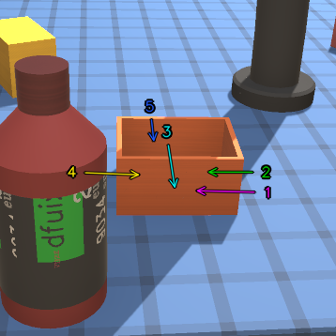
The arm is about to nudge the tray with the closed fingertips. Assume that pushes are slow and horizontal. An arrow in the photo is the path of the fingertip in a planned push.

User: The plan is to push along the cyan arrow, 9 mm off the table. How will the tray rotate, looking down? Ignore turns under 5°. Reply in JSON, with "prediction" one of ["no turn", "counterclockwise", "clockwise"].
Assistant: {"prediction": "no turn"}
